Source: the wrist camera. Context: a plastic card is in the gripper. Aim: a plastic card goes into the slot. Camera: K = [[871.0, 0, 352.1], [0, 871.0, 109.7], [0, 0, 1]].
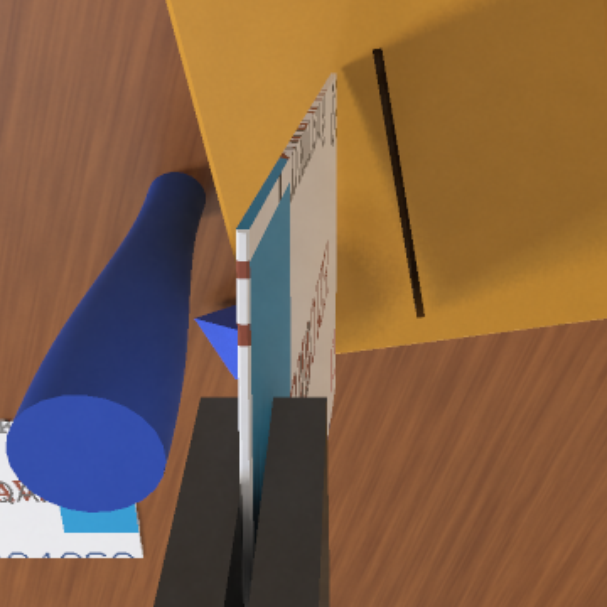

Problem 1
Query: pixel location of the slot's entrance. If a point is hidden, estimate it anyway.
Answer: (400, 193)
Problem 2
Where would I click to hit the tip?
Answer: (333, 233)
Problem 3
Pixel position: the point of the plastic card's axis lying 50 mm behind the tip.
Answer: (301, 368)
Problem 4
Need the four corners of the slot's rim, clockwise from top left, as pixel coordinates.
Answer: (373, 53), (382, 52), (424, 313), (416, 314)
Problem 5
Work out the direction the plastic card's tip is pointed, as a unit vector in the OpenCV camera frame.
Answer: [0.05, -0.16, 0.99]
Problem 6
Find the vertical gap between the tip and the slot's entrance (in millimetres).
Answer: 8.4 mm
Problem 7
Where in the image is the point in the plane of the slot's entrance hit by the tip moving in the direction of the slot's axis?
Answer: (334, 206)
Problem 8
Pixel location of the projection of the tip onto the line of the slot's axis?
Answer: (403, 218)
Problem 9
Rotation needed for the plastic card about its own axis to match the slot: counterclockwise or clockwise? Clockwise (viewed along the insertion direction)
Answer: Counterclockwise
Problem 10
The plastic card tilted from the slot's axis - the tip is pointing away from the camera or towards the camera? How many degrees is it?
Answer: Away, 15.7°
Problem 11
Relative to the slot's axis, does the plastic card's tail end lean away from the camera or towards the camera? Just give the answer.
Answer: Towards
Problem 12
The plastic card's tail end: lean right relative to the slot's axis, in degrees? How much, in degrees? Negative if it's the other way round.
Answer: -2.4
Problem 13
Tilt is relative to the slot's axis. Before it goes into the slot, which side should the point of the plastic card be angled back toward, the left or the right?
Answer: It should be angled back toward the left.
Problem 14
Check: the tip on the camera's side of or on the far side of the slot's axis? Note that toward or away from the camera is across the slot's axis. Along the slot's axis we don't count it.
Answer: Far side
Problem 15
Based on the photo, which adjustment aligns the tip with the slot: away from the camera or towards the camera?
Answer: Towards
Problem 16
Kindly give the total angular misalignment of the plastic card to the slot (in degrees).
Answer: 15.9°
